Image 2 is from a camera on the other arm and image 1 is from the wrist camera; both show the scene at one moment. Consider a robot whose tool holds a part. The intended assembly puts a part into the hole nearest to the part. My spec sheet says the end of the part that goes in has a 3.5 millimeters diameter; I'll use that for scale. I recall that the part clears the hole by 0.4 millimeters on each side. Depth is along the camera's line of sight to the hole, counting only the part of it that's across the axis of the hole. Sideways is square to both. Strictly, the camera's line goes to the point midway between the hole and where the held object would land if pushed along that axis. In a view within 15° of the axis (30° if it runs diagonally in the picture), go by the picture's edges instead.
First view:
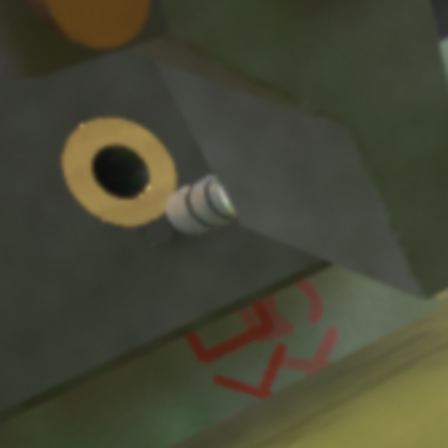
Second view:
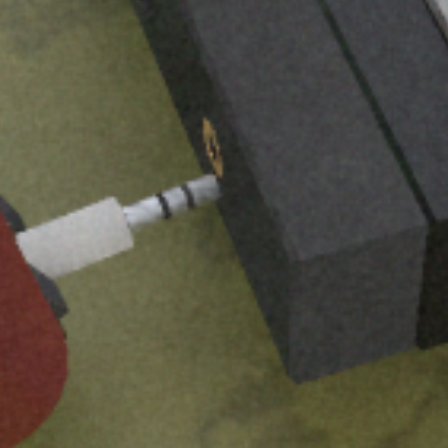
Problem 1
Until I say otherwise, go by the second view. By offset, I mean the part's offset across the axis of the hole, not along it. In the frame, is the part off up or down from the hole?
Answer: down
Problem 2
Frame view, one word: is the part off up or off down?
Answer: down
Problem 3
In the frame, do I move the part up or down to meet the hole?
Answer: up
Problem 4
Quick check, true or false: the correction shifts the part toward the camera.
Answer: True
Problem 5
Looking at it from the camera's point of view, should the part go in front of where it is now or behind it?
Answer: front
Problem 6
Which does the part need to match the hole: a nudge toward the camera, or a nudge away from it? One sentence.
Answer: It needs a nudge toward the camera.
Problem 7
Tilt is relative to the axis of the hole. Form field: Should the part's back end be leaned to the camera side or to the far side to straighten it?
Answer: The back end should be leaned 4° to the far side.
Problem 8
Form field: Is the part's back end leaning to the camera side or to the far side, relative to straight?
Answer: The back end leans 4° to the camera side.
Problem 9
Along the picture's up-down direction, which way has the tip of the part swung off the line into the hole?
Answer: Upward
